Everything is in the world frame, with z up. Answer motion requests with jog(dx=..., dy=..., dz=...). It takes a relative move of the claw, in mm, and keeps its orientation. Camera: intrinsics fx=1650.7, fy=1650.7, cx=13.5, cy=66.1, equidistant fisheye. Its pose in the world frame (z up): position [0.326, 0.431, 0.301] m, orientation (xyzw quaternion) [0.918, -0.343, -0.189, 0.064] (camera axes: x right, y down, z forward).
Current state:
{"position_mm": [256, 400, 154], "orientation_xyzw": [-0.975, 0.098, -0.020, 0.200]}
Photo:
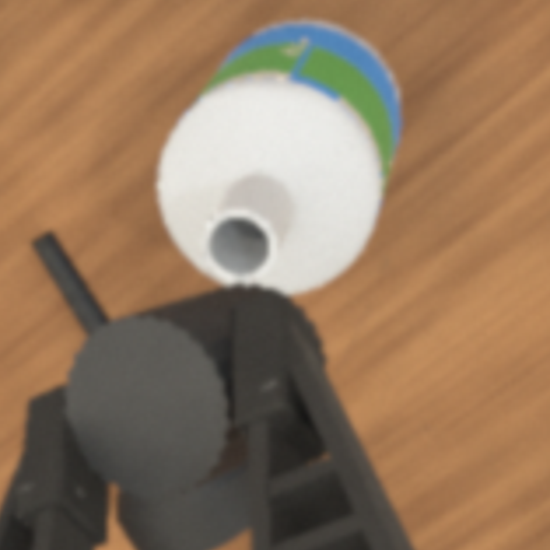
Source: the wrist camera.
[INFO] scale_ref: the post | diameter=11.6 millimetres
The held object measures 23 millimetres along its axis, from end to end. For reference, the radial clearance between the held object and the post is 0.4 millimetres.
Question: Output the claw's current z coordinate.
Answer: 154 mm
